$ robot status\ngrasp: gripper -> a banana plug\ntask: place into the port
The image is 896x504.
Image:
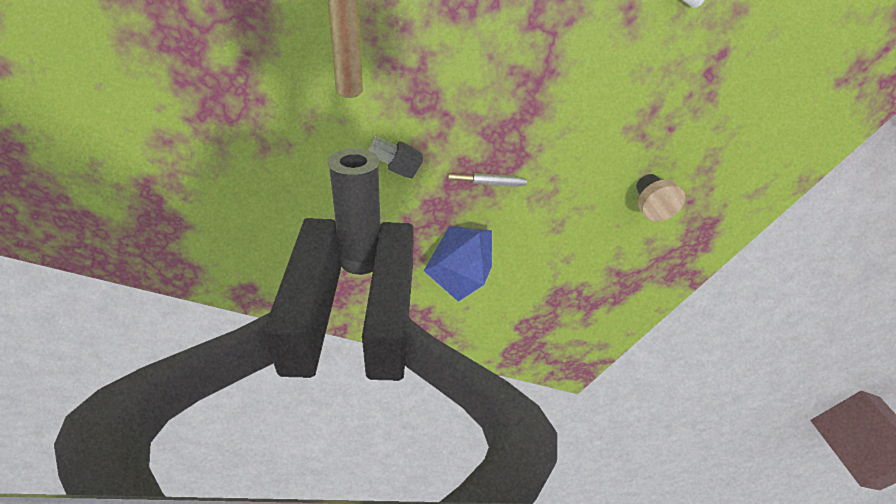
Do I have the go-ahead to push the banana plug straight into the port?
Yes. It's lined up and straight, so slide it straight in.
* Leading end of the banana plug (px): (349, 94)
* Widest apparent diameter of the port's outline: 28 px
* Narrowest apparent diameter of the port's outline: 14 px
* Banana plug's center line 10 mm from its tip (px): (344, 22)
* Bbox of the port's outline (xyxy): [339, 154, 367, 168]
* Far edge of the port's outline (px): (353, 154)
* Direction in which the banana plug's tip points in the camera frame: [-0.07, 0.76, 0.64]
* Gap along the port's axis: 11.4 mm
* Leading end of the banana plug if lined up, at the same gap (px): (348, 94)
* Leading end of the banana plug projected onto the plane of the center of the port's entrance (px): (354, 161)
